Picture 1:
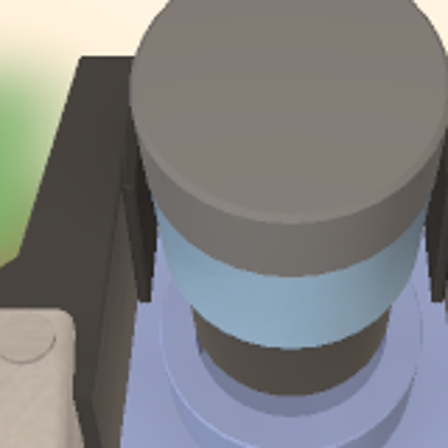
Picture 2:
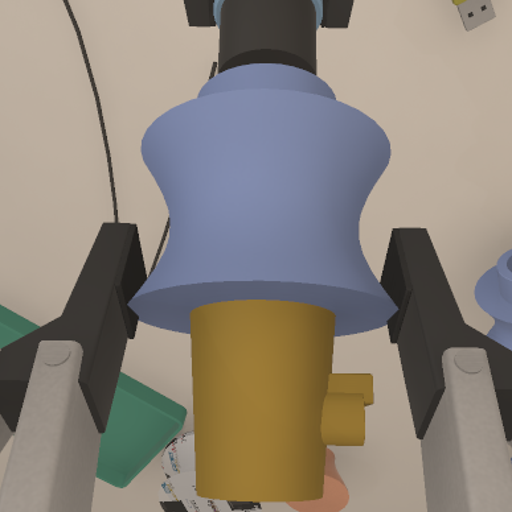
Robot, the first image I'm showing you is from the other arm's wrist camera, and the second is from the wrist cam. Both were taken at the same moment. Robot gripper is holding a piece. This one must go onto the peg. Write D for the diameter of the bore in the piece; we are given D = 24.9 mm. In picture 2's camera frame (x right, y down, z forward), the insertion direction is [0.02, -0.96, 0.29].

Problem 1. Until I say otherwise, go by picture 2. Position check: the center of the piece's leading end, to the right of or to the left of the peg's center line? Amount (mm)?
0 mm
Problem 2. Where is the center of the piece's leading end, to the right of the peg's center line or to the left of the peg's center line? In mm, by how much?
0 mm
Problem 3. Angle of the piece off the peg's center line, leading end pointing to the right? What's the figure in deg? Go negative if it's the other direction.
0
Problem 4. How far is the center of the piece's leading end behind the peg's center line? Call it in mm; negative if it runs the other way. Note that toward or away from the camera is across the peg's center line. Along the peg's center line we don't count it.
0
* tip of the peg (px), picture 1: [291, 300]
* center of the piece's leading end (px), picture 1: [291, 323]
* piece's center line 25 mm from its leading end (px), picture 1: [291, 388]
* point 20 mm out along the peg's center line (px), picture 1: [291, 358]
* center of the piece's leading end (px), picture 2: [266, 107]
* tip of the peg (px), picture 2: [267, 82]
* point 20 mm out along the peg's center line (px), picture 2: [265, 154]
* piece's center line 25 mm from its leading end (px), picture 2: [264, 201]
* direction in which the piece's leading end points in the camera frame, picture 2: [0.02, -0.96, 0.29]
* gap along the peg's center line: 7 mm
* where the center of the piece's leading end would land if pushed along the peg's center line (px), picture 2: [267, 82]
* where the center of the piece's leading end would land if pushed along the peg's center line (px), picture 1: [291, 300]
